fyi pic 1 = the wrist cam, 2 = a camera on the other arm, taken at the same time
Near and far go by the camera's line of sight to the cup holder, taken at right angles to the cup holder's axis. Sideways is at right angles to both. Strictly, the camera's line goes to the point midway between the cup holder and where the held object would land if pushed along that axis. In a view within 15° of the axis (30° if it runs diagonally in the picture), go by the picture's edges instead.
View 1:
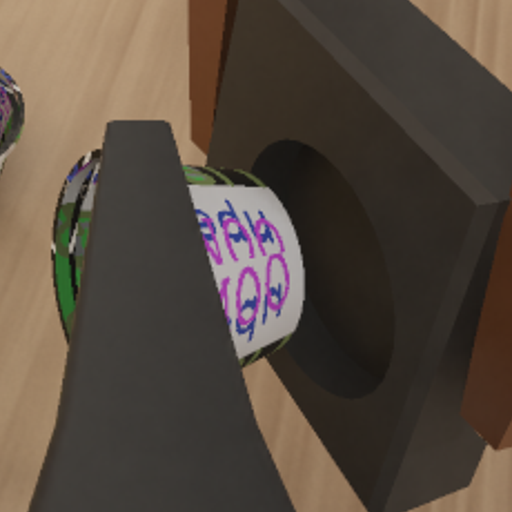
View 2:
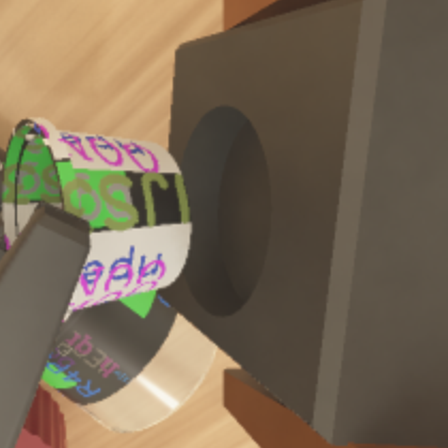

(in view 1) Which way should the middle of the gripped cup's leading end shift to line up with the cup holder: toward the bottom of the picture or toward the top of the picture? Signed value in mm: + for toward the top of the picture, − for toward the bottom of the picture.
-3
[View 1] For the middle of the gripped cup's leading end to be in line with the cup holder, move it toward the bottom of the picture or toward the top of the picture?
Down
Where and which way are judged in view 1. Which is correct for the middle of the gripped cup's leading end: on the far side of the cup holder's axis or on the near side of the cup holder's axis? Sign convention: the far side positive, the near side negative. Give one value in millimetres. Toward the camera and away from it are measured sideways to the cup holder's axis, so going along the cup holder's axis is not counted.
-4
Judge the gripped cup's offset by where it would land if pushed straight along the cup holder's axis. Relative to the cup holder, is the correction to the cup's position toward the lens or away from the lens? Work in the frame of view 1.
Away from the lens
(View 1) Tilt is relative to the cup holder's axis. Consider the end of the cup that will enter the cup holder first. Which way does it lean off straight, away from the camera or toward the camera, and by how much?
Away from the camera, 10°
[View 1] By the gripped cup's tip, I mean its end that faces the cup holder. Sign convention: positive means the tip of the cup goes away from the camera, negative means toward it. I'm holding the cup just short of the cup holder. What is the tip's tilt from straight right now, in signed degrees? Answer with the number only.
10
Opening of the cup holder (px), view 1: (312, 266)
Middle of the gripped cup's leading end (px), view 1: (243, 260)
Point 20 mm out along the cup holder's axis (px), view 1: (177, 305)
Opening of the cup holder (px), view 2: (215, 211)
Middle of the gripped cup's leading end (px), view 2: (148, 214)
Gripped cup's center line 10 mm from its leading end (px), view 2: (84, 218)
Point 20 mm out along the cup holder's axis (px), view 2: (83, 208)
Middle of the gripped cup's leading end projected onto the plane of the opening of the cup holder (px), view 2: (229, 216)
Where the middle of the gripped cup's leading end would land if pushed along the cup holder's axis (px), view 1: (319, 238)
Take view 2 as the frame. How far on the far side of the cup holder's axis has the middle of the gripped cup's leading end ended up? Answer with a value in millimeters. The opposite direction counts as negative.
-5
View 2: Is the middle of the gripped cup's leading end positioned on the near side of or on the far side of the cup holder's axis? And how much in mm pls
5 mm to the near side
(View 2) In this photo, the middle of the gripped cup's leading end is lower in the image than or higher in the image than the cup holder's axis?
Lower
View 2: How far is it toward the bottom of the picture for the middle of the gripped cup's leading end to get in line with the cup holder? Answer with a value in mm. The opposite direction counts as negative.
-1
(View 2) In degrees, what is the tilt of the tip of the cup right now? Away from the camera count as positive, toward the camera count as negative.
+9°
